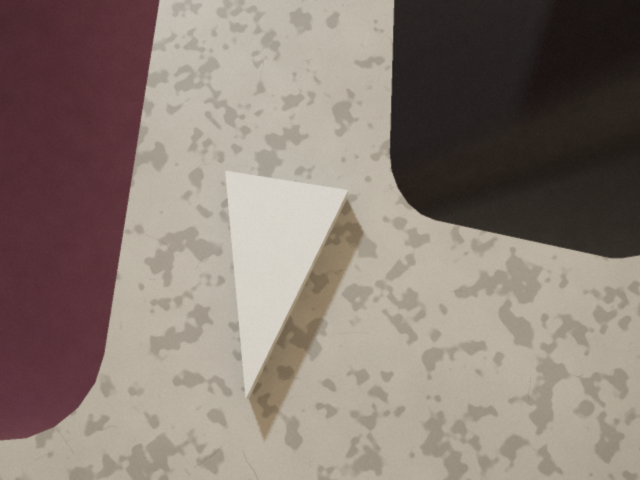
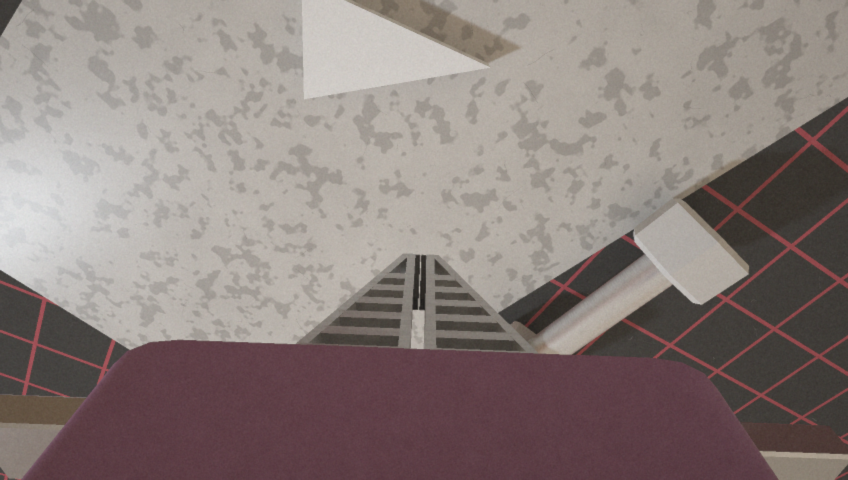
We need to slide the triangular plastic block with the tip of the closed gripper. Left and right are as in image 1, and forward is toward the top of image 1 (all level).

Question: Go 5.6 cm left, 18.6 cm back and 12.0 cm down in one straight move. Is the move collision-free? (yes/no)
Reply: yes
